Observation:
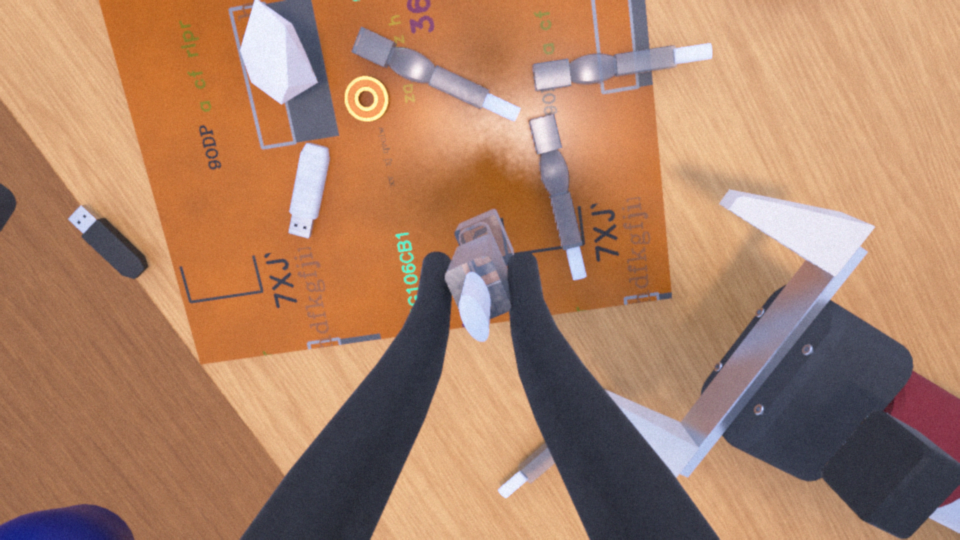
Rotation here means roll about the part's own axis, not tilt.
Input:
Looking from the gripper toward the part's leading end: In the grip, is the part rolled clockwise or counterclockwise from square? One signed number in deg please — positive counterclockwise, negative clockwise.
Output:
24
